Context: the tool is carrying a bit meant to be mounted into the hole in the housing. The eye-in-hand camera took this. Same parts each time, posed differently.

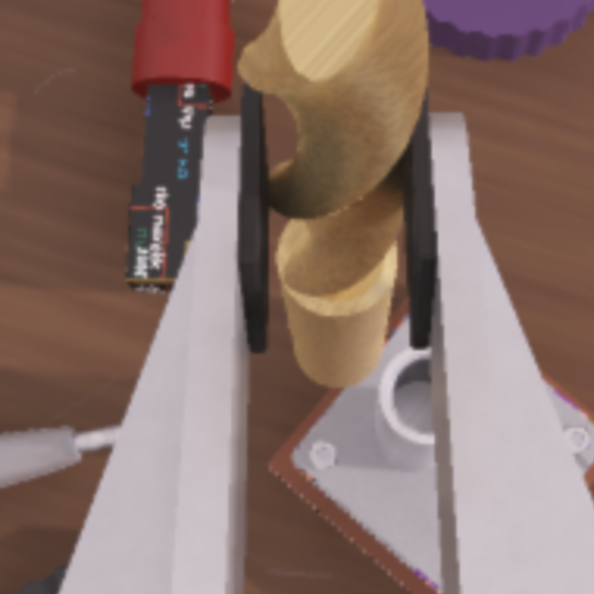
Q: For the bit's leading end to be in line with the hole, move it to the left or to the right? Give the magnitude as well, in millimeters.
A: 15 mm right
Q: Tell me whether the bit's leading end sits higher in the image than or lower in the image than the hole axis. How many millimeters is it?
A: 1 mm lower
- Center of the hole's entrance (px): [429, 393]

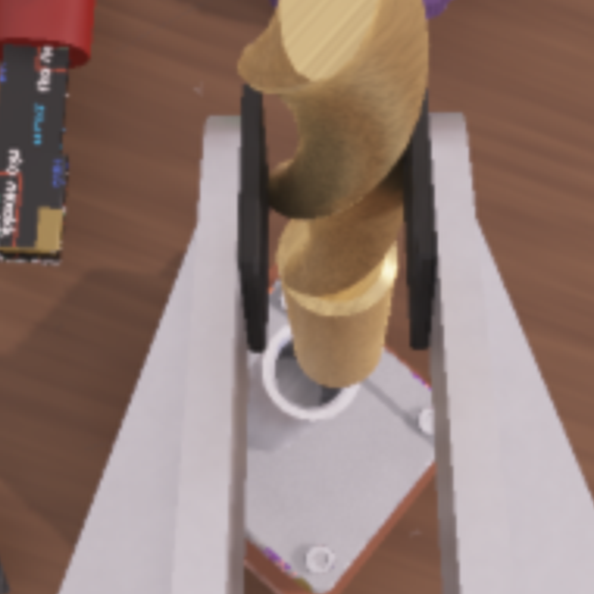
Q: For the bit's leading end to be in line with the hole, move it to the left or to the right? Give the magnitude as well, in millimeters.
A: 4 mm right
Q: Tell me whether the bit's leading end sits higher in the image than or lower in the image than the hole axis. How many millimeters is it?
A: 4 mm lower
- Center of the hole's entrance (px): [312, 368]

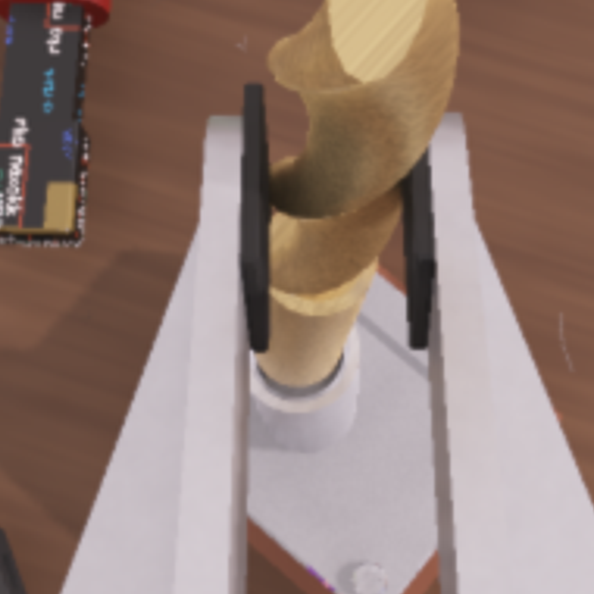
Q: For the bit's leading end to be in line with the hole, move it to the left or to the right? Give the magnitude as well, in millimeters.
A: 0 mm
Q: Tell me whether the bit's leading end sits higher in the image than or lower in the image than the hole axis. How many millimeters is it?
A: 0 mm
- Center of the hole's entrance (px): [298, 350]

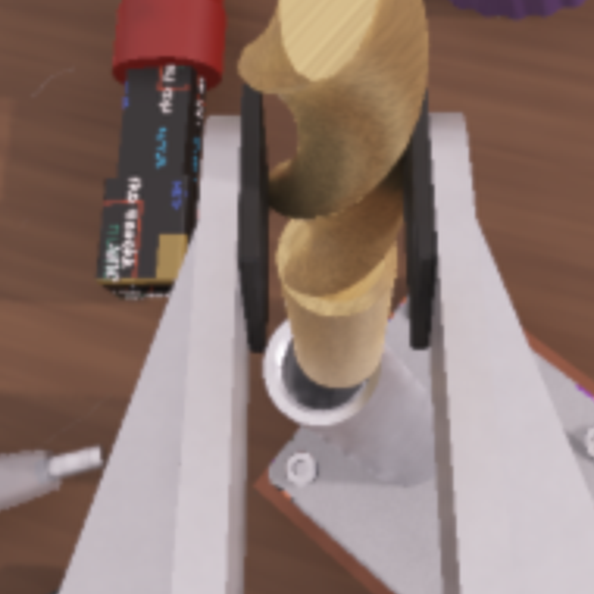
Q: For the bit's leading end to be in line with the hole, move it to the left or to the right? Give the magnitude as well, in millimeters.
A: 4 mm left
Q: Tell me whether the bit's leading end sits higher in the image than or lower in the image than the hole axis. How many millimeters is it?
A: 1 mm higher
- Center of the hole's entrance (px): [322, 364]
